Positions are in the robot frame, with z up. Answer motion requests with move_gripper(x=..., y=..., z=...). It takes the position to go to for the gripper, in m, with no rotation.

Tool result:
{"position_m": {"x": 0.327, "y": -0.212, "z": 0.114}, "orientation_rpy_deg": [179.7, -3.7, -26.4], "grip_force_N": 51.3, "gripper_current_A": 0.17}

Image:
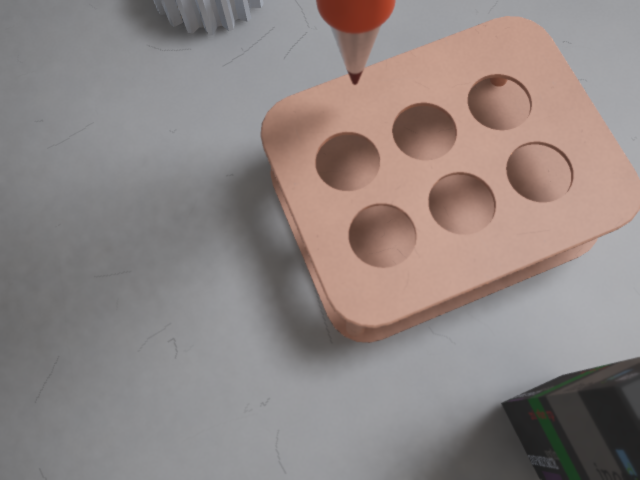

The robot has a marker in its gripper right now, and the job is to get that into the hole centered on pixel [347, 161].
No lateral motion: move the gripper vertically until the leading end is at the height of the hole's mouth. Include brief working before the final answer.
Now at {"x": 0.327, "y": -0.212, "z": 0.114}
Move by {"x": 0.000, "y": 0.000, "z": -0.011}
x: 0.327 + 0.000 = 0.327
y: -0.212 + 0.000 = -0.212
z: 0.114 - 0.011 = 0.103
Answer: move_gripper(x=0.327, y=-0.212, z=0.103)
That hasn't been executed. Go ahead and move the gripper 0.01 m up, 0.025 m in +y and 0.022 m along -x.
move_gripper(x=0.305, y=-0.187, z=0.124)
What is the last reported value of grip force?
51.3 N
